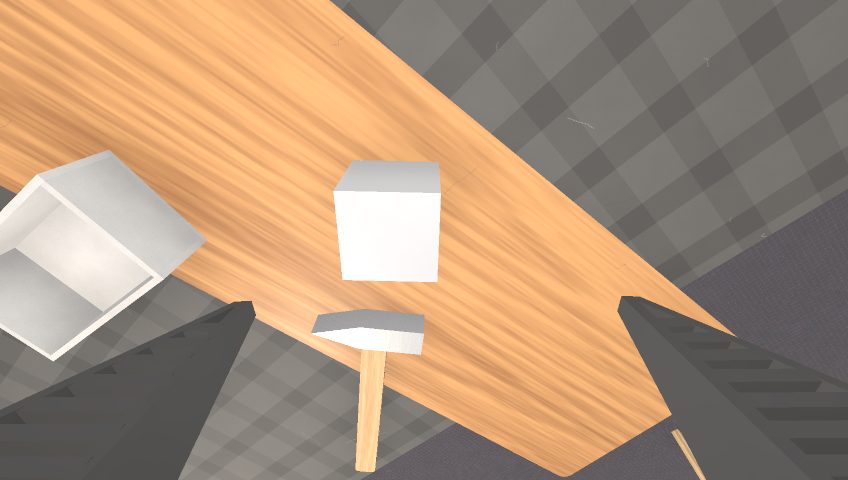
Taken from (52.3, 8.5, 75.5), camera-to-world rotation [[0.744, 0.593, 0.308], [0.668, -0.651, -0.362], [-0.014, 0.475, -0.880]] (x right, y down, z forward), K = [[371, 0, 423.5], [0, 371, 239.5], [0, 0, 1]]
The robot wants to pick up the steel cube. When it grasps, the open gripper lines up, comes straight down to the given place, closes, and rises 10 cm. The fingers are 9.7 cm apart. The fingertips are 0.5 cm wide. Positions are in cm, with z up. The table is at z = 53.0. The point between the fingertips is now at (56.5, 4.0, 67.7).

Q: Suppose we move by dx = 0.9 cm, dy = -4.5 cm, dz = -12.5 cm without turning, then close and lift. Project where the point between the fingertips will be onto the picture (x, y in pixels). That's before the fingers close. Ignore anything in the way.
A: (393, 228)

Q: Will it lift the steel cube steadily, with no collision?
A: Yes.

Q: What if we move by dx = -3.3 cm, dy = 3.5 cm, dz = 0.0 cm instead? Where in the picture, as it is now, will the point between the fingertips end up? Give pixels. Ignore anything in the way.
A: (432, 119)

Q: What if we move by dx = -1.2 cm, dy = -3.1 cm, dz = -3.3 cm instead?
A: (350, 279)

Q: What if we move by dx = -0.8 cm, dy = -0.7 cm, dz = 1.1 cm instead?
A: (390, 334)

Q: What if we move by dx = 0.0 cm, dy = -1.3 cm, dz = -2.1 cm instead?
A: (406, 289)

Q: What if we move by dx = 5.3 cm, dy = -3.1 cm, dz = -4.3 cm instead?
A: (473, 350)

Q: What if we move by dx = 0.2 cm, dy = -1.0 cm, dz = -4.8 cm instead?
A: (419, 247)

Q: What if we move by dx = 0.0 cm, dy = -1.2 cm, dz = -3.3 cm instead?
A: (410, 267)

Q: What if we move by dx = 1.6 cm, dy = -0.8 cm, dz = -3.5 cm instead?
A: (451, 282)
